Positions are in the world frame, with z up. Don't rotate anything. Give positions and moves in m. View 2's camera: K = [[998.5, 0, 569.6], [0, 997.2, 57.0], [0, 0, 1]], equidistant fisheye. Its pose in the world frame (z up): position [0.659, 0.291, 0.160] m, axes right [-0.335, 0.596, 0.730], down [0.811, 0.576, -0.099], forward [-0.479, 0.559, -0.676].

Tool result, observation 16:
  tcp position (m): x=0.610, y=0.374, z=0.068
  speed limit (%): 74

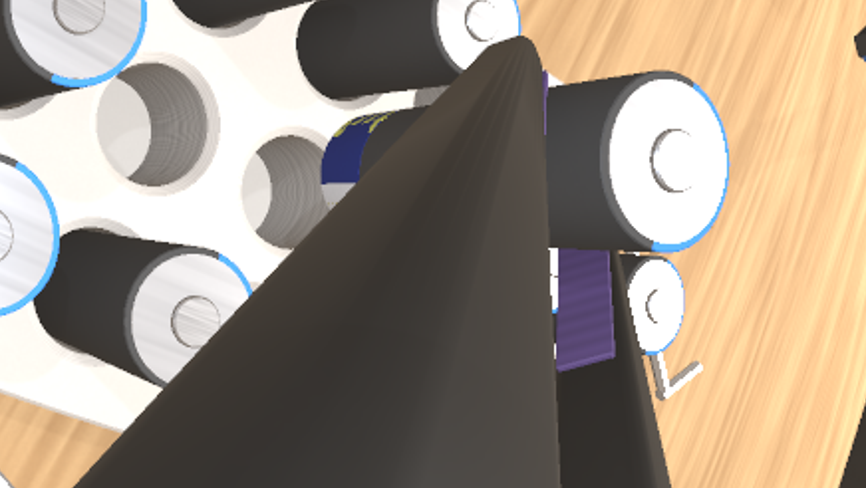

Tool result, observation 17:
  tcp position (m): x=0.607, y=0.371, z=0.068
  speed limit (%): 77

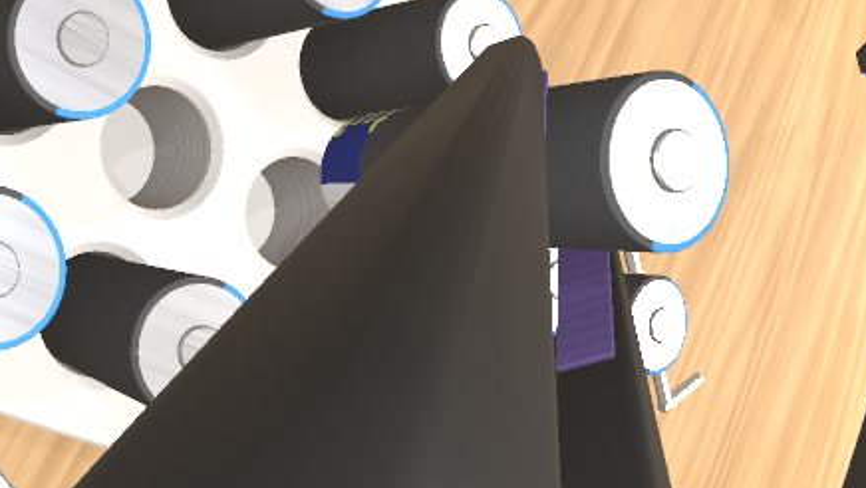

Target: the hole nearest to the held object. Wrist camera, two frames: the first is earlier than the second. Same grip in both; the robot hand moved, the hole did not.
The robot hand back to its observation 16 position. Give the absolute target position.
x=0.610, y=0.374, z=0.068
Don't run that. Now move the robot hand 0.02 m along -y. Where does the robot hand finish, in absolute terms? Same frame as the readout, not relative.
x=0.607, y=0.351, z=0.068
